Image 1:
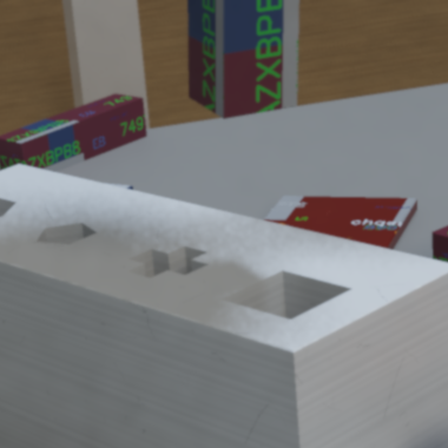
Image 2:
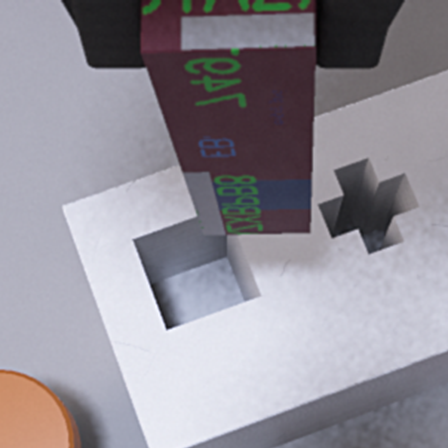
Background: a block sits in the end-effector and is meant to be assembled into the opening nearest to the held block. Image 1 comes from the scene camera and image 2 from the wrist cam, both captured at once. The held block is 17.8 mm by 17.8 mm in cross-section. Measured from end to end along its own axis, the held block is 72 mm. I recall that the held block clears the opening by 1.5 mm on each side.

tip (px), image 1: [241, 102]
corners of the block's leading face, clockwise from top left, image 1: [188, 97], [259, 86], [297, 106], [223, 119]
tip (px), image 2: [256, 183]
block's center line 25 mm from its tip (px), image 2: [249, 130]
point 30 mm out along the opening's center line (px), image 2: [191, 220]
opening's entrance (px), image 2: [196, 267]
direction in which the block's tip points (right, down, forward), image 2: [0.06, 0.15, 0.99]
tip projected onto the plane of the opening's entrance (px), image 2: [252, 258]
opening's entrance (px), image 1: [286, 294]
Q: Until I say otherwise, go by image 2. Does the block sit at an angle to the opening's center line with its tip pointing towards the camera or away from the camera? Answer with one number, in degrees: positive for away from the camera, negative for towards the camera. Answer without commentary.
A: 3
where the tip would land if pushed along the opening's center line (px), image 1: [255, 280]
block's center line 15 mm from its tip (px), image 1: [242, 36]
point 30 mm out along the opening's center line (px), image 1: [278, 169]
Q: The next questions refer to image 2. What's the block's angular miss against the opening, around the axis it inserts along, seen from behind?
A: 21 degrees clockwise
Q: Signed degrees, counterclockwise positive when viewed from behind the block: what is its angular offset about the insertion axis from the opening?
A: -21
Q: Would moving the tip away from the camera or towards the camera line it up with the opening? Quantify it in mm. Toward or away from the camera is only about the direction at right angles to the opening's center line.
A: 2 mm towards
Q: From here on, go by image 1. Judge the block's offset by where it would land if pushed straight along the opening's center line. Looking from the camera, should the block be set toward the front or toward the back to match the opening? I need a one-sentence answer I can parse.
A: It should be set toward the front.
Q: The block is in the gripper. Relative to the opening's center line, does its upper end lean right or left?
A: right
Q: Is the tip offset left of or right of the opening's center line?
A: left
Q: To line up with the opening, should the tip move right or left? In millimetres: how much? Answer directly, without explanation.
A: 7 mm right
